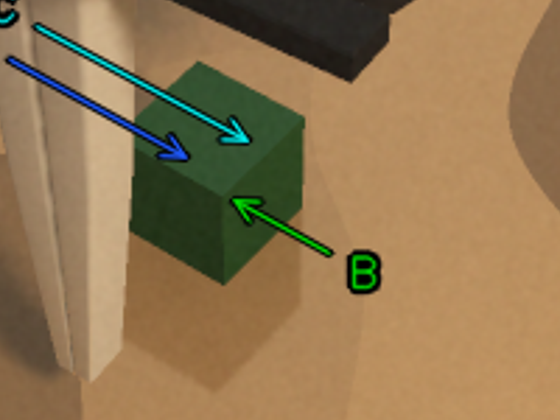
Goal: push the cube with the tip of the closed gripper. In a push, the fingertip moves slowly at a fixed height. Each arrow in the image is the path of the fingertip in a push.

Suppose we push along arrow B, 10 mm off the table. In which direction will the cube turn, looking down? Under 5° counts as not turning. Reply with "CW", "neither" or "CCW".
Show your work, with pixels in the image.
The push goes from (329, 253) to (235, 200).
In the image, it goes mostly left.
The center of mass is at (211, 172). Projected to the push's height, it's at (211, 184).
The push's line passes through the center of mass.
Pushing left, through the center of mass, slides it with almost no turn.
Answer: neither
